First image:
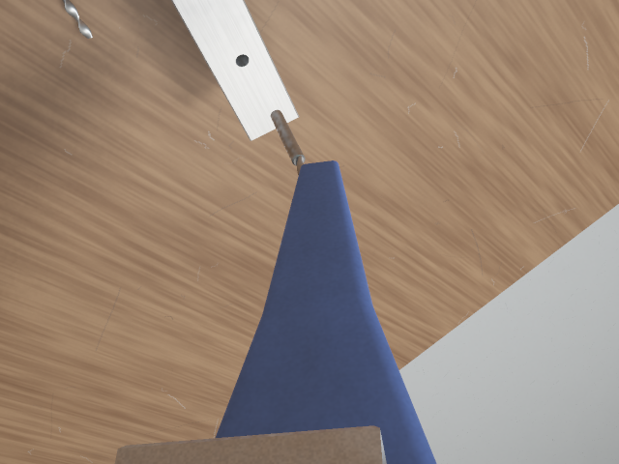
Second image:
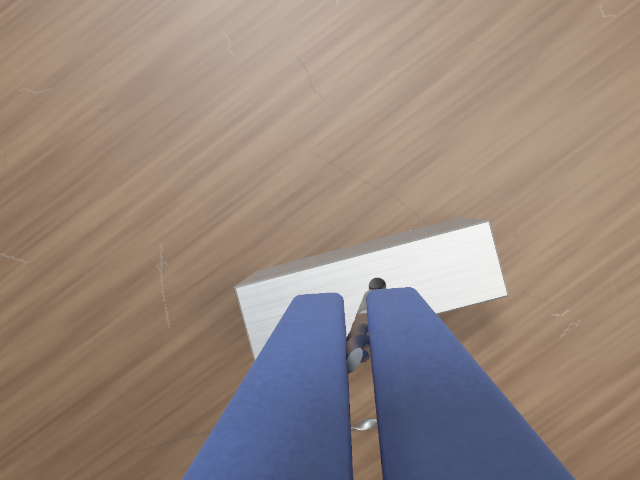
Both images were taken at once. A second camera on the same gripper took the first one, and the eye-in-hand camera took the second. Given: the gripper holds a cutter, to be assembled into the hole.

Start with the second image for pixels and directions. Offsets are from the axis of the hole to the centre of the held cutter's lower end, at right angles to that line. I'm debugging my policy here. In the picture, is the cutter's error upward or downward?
Upward
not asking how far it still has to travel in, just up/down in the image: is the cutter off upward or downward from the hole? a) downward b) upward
b
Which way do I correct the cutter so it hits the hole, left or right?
right
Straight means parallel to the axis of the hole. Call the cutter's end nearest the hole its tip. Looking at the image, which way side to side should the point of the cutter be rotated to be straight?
Left
